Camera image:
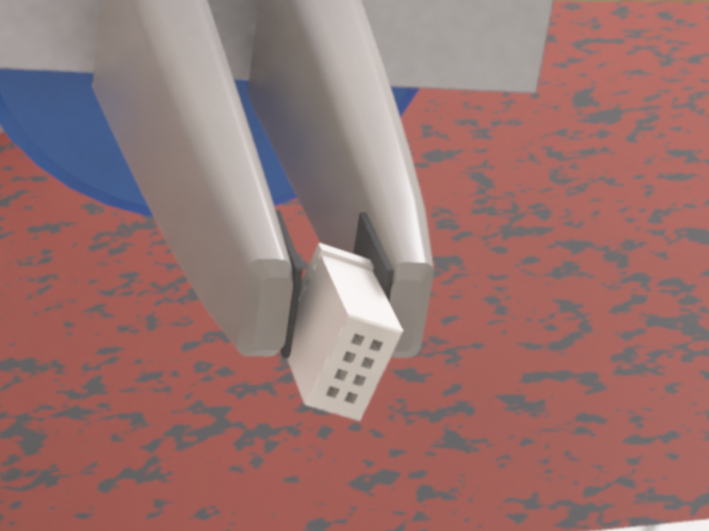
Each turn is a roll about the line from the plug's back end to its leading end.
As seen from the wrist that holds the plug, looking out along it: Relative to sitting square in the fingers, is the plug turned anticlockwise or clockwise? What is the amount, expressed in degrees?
anticlockwise, 17°
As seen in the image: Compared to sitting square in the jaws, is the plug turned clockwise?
yes
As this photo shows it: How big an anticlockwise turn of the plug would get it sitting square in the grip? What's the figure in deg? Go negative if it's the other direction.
+17
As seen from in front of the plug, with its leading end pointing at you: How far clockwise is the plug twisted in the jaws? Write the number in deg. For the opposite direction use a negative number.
+17
